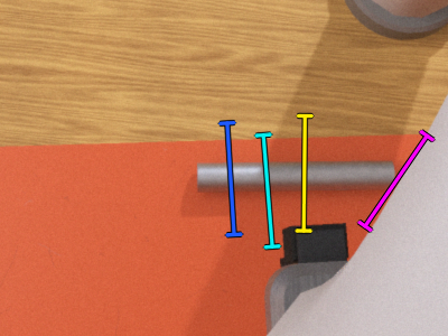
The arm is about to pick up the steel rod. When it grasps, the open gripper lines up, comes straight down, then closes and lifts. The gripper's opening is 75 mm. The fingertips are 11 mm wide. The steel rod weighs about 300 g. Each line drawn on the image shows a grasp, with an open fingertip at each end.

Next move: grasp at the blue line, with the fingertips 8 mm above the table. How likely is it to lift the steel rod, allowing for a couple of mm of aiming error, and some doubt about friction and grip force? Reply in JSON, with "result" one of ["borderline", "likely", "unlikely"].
{"result": "likely"}
